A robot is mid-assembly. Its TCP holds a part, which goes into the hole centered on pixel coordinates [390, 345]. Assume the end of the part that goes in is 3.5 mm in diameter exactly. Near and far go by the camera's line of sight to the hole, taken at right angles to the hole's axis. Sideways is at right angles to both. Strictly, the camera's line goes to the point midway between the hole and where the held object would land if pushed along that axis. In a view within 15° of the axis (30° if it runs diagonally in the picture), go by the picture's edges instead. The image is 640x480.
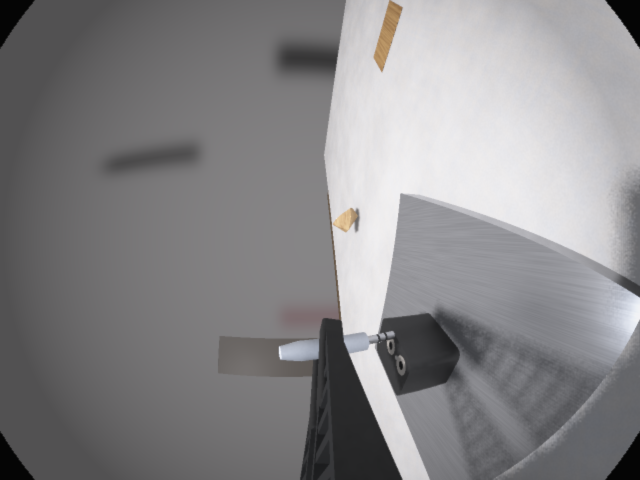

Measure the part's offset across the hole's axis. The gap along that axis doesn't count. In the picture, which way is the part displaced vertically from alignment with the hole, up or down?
Up

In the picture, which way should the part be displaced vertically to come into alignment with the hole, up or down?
Down

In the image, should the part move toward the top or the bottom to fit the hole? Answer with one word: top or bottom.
bottom

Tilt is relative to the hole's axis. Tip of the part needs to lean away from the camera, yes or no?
No

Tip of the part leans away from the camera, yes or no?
Yes

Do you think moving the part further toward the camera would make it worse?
Yes

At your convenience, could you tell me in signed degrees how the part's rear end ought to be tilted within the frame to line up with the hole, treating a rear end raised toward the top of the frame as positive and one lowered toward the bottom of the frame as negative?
+5°

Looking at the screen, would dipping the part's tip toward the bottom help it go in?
Yes

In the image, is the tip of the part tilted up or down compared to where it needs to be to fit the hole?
up
